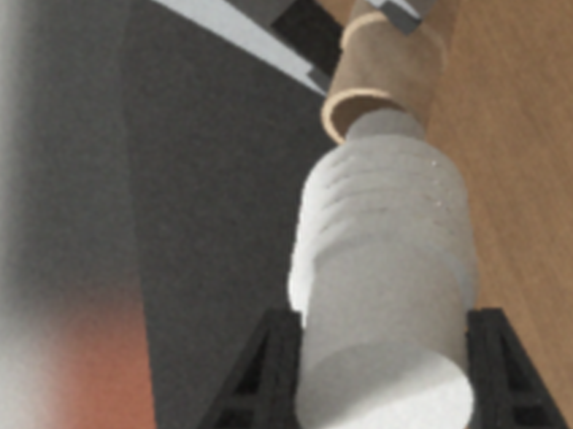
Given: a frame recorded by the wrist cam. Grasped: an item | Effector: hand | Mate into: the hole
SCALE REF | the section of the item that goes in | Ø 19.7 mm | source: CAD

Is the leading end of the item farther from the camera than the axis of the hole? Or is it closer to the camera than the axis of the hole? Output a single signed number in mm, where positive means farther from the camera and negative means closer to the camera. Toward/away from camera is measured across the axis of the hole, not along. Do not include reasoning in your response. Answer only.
-2.2
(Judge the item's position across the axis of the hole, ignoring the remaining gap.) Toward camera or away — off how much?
2.2 mm toward the camera.
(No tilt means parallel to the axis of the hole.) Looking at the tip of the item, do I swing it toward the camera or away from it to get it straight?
Toward
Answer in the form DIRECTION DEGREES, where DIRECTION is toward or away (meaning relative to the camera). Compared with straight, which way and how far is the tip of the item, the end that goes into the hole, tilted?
away 20
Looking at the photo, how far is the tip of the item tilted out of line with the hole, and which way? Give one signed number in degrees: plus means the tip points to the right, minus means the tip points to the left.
-8°
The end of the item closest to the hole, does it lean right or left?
It leans left.
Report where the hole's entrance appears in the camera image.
(373, 125)
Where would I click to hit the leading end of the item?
(386, 142)
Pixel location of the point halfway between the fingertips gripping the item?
(384, 341)
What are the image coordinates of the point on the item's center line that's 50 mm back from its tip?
(385, 294)
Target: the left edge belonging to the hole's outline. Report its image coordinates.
(330, 113)
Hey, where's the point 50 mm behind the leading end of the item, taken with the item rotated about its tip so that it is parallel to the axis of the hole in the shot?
(334, 340)
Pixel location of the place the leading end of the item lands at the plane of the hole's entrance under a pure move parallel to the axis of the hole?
(391, 124)
